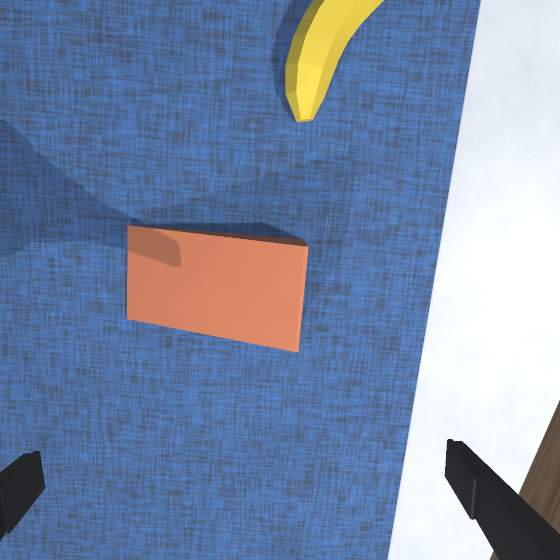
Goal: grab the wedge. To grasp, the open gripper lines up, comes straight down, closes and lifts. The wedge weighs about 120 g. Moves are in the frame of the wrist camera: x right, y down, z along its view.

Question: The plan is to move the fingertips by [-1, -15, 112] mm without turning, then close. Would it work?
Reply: No.

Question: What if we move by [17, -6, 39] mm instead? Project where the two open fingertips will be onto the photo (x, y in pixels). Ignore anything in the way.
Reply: [153, 401] and [448, 392]

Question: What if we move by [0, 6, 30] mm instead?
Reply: [94, 445] and [409, 436]
